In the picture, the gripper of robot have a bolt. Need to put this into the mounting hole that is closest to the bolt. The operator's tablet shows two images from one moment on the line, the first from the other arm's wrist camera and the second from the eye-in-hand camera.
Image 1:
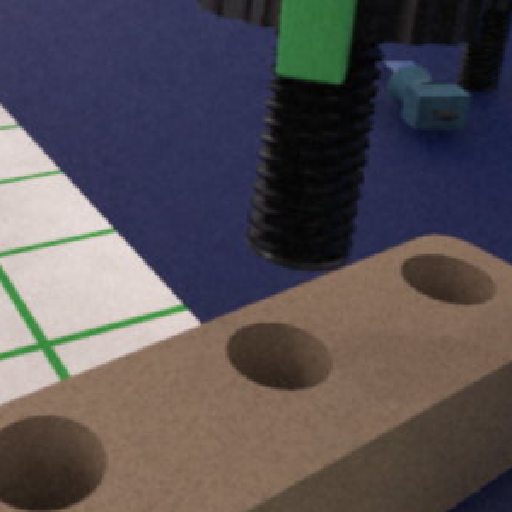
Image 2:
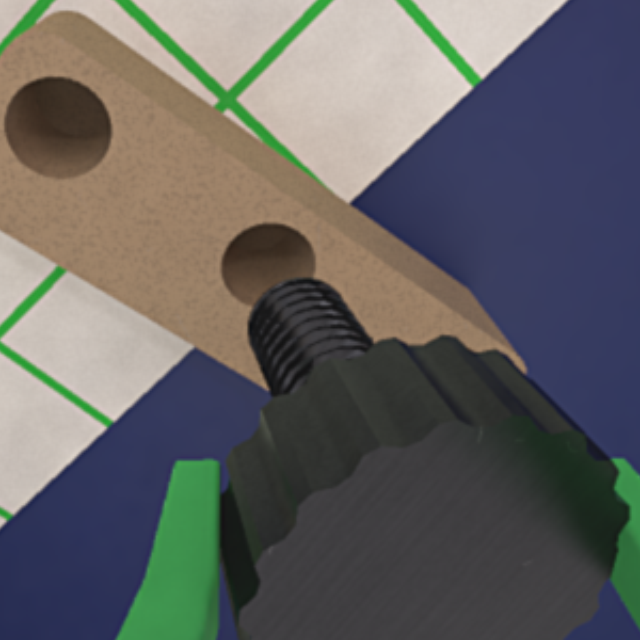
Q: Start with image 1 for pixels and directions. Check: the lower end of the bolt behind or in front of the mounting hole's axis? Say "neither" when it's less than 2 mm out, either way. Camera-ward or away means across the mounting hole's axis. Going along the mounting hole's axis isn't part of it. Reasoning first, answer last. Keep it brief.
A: Image 1: tip at (296, 250), mounting hole at (279, 354)
Image 2: tip at (295, 321), mounting hole at (268, 266)
Let g be the gap along the axis, d the offset away from image 1's camera, and s the offset to the right in image 1
s ≈ 0.7 mm
In image 1 it looks 19.3 mm out along the axis: 0.8 g + 0.6 d = 19.3
In image 2 it looks 2.6 mm across the axis (right is positive): 0.99 d - 0.14 s = 2.6
Solving: g = 22.1 mm, d = 2.7 mm
Answer: behind
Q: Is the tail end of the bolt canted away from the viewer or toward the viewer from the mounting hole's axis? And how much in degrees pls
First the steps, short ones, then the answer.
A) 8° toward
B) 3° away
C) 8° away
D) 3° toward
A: If it were straight, the bolt would be seen about 60° from end-on
It's seen about 68° from end-on
Its tail end leans 68 - 60 = 8° away from the viewer, so its tip points toward the viewer
Answer: C
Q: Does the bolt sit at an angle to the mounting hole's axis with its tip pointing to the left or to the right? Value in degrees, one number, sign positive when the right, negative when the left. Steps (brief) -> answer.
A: Tip at (296, 250)
30 mm back along its center line: (321, 96)
If it were straight, that would be at (316, 102)
The difference has a component of 3.8 px to the right
At about 5.78 px/mm, that's 3.8 / 5.78 = 0.7 mm
Its tail end leans asin(0.7 / 30) = 1° that way, so its tip points to the left
Answer: -1
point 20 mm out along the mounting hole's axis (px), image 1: (290, 267)
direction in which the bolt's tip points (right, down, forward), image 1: [-0.09, 0.96, 0.25]
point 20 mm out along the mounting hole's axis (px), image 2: (279, 313)
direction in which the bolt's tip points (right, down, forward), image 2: [-0.22, -0.38, 0.90]
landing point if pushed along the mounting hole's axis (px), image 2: (281, 268)
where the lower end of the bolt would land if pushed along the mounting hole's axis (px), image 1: (284, 346)
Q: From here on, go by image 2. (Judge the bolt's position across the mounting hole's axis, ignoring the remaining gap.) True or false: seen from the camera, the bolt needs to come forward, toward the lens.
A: True
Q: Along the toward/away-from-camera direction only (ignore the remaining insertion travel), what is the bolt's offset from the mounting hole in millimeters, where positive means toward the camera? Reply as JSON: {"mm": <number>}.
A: {"mm": -1.2}
